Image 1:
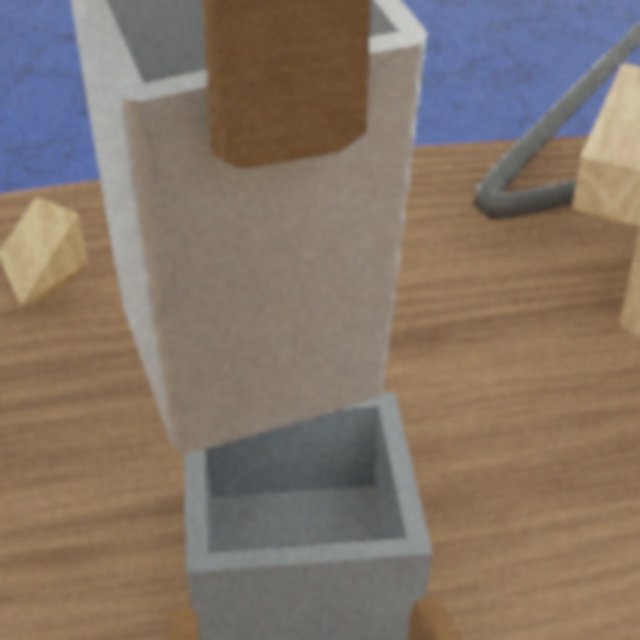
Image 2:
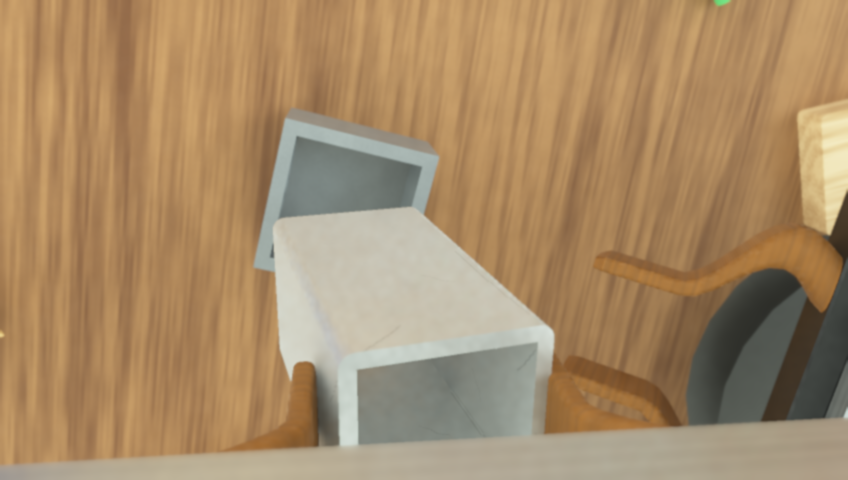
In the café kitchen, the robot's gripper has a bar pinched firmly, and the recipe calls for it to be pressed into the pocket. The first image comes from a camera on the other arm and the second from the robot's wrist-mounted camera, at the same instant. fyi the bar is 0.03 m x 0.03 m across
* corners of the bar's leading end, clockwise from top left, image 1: (119, 295), (311, 245), (388, 394), (176, 457)
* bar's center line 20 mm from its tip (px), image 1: (244, 242)
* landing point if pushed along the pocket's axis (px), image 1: (256, 488)
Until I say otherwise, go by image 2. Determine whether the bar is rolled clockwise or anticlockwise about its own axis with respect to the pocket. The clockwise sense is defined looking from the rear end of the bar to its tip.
anticlockwise
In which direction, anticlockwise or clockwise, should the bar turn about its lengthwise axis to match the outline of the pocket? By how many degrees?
15° clockwise
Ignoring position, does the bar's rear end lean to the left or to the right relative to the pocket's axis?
right
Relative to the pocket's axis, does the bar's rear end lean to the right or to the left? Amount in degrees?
12° right
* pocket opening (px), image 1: (299, 474)
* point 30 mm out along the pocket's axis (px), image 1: (297, 327)
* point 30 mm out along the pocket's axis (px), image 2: (347, 248)
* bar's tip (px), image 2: (350, 282)
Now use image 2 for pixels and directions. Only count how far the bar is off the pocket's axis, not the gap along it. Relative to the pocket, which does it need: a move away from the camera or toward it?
toward
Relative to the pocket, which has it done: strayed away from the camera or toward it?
away
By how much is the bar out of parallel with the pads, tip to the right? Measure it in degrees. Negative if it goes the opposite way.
-13
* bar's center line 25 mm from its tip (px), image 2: (383, 334)
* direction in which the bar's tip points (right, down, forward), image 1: [-0.01, 0.55, 0.84]
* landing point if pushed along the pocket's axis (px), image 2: (347, 241)
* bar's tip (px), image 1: (248, 342)
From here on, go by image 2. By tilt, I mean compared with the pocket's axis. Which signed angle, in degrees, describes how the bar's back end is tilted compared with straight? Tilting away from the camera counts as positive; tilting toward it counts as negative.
+4°
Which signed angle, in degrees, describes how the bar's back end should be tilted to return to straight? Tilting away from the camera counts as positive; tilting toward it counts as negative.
-4°
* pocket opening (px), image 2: (345, 212)
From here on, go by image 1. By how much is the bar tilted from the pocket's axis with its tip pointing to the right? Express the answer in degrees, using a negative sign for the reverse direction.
-1
